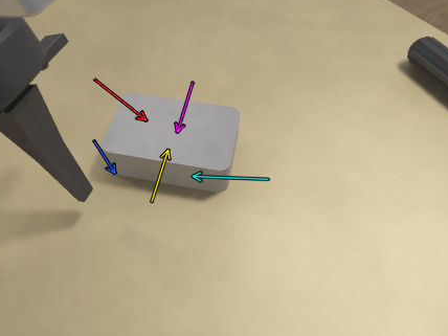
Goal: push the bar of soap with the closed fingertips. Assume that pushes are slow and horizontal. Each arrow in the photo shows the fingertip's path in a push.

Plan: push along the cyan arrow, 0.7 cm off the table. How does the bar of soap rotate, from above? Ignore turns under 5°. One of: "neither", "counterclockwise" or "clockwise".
clockwise
